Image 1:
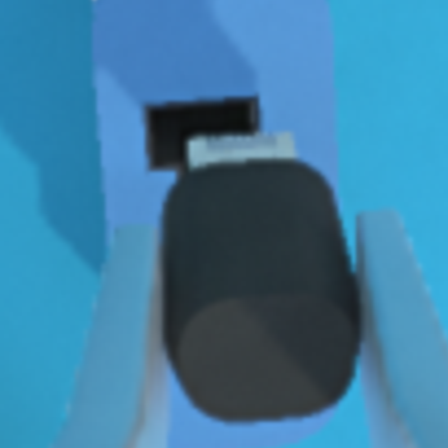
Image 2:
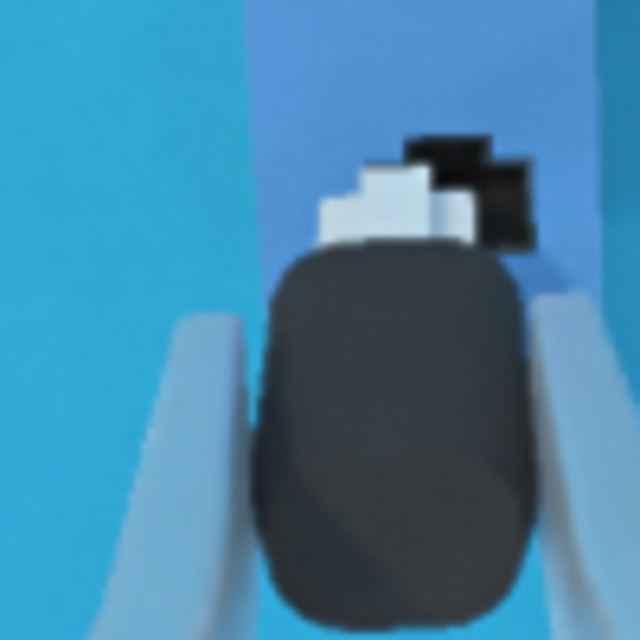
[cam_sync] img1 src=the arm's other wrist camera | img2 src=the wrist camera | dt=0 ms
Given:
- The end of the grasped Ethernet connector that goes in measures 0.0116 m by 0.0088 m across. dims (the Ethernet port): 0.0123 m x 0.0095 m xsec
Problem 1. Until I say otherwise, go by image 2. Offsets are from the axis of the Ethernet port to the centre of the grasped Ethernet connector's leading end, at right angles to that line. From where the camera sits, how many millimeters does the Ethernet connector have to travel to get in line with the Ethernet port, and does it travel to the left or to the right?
4 mm, to the right
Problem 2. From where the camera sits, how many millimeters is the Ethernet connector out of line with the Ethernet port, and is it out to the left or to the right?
4 mm, to the left
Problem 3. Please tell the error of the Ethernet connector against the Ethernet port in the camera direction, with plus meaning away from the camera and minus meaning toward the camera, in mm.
-1 mm
